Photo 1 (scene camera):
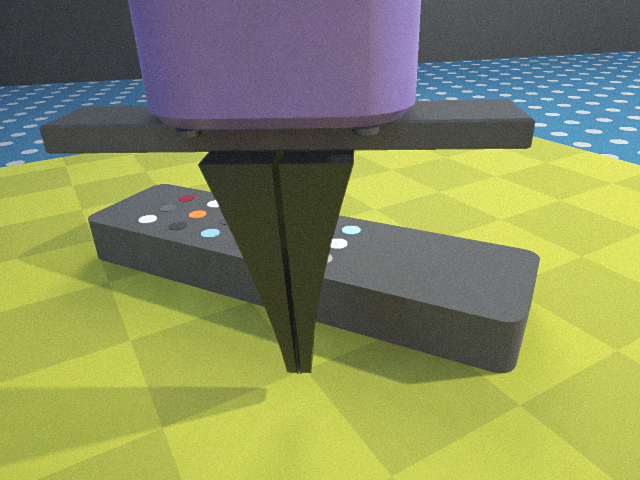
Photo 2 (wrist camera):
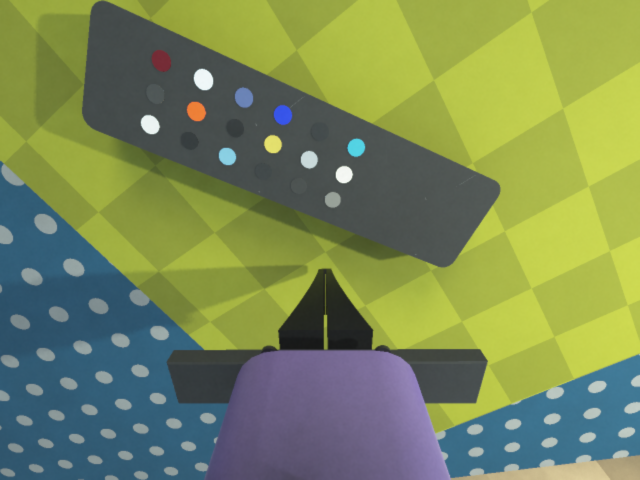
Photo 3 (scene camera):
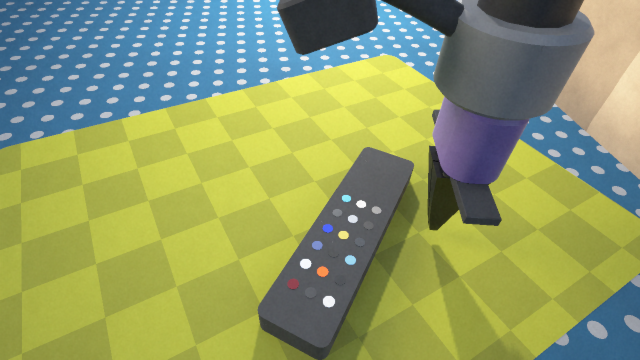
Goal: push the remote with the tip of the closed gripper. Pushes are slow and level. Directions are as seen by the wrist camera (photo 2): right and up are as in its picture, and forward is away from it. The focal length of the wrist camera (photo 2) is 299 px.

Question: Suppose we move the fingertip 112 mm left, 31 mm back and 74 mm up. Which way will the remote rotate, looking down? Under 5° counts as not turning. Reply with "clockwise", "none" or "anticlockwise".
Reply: none
